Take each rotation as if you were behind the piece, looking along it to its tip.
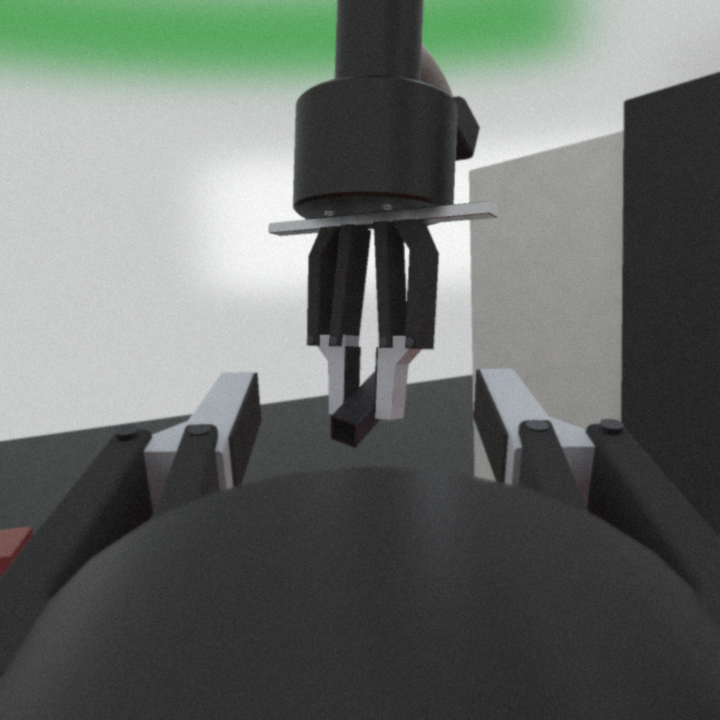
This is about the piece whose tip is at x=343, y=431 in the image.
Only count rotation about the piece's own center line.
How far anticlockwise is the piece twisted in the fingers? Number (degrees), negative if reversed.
16
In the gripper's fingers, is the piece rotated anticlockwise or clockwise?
anticlockwise
